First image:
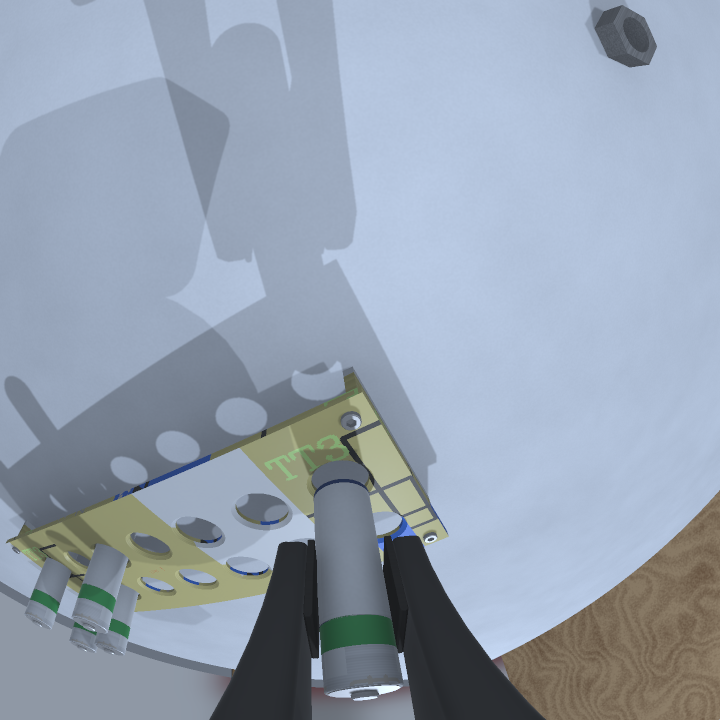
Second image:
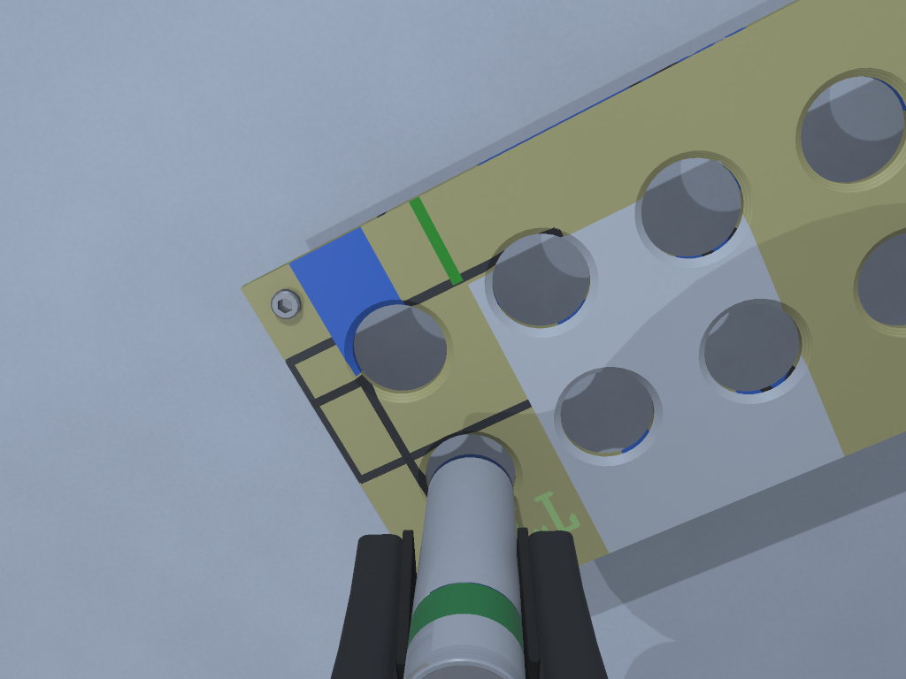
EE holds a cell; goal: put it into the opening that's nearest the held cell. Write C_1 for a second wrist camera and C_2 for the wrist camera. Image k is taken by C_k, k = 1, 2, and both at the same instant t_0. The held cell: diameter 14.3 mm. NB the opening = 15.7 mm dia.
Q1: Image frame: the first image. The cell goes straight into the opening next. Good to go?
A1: Yes. It's lined up and straight, so guide it straight in.
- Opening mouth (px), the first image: (340,484)
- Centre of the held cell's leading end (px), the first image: (341,496)
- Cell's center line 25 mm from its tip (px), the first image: (350,581)
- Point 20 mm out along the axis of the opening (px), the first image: (347,547)
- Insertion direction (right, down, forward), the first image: [-0.11, -0.48, 0.87]
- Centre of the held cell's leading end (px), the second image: (470,491)
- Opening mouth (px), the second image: (470,478)
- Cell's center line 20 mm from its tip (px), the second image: (468,559)
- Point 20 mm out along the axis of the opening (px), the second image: (467,542)
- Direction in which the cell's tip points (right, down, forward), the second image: [0.03, -0.32, 0.95]
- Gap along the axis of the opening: 4.3 mm
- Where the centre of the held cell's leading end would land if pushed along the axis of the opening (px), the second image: (471,479)
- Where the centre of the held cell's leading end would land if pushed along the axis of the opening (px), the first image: (340,483)

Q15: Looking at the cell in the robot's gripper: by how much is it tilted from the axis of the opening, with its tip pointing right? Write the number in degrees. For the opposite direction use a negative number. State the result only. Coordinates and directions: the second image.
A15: 0
